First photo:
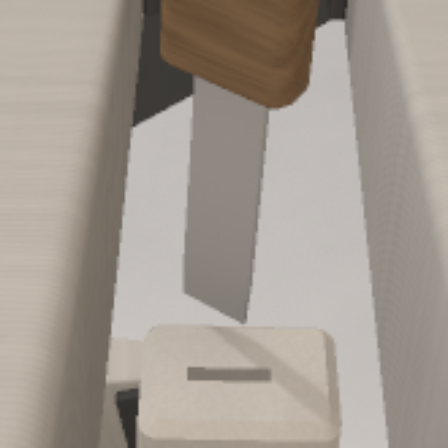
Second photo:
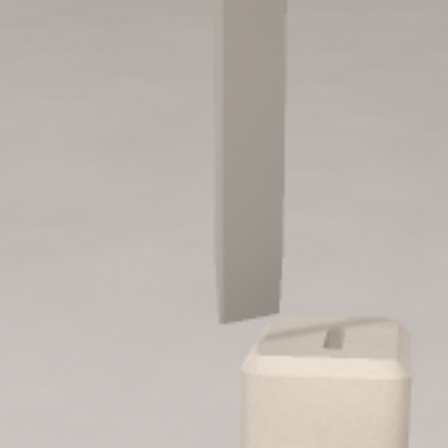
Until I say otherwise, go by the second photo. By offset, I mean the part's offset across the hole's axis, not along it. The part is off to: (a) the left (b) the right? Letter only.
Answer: a

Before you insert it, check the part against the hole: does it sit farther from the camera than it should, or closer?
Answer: Closer

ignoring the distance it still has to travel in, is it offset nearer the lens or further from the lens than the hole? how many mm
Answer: nearer the lens, 1.6 mm

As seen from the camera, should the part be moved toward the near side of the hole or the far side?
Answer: far
